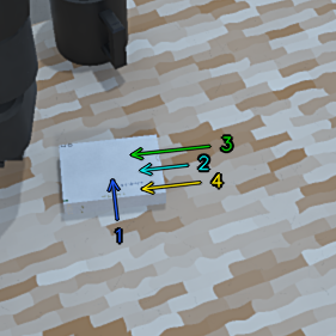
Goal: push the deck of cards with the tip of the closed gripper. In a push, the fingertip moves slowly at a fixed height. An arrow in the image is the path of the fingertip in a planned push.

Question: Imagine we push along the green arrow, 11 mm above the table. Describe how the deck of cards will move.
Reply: It slides, and turns counterclockwise by about 5° (seen from above).
